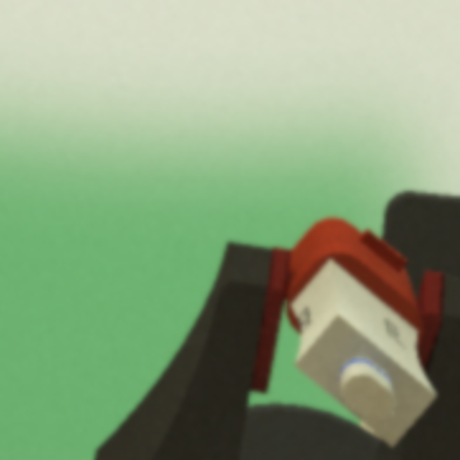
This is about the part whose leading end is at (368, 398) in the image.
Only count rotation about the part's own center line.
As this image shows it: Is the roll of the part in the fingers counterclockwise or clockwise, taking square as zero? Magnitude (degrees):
clockwise, 31.6°
